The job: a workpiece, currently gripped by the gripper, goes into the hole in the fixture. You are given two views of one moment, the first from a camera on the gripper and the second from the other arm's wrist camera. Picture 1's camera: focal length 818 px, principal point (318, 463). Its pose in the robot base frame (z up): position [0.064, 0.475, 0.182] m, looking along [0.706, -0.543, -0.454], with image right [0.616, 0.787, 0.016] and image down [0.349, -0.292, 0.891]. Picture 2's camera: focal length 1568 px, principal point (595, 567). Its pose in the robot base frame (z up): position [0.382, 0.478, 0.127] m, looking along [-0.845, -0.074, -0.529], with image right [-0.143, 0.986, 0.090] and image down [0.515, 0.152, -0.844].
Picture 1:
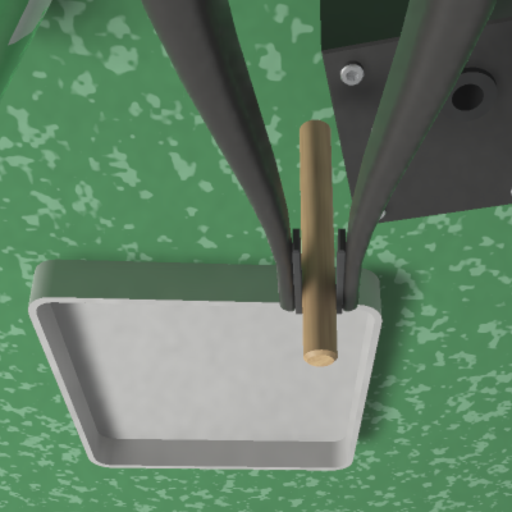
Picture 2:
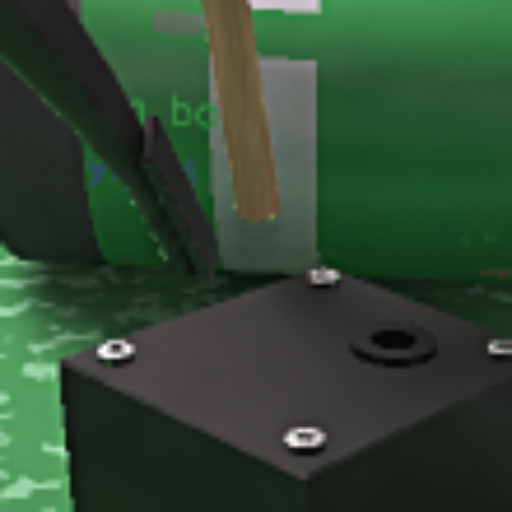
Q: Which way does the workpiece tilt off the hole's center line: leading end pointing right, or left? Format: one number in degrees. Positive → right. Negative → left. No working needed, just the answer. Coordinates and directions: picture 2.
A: 7
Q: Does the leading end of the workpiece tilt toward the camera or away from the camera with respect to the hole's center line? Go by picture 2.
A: away
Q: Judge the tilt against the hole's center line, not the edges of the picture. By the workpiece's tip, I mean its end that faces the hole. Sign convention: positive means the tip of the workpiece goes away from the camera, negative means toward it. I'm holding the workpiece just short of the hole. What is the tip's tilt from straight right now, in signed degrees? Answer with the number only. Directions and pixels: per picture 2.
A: 5
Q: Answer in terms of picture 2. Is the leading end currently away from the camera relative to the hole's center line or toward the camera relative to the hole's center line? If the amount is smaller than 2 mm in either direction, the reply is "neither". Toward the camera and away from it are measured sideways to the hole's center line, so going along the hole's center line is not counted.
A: away
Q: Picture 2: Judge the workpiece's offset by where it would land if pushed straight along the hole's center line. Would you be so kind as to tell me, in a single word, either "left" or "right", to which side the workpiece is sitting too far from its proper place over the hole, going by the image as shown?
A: left
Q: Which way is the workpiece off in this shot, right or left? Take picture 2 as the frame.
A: It's off to the left.
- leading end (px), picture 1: (315, 128)
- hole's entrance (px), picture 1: (467, 97)
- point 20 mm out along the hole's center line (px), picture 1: (477, 165)
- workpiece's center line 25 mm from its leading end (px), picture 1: (317, 230)
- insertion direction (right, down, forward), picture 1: [-0.02, -0.89, 0.45]
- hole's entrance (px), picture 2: (393, 339)
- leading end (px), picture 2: (260, 215)
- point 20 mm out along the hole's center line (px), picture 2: (396, 204)
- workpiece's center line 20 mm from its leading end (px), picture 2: (239, 87)
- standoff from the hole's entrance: 8.1 mm
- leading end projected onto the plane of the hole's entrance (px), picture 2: (261, 265)
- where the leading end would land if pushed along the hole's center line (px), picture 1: (314, 101)
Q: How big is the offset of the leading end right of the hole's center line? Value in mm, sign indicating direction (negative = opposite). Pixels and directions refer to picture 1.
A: -32.5
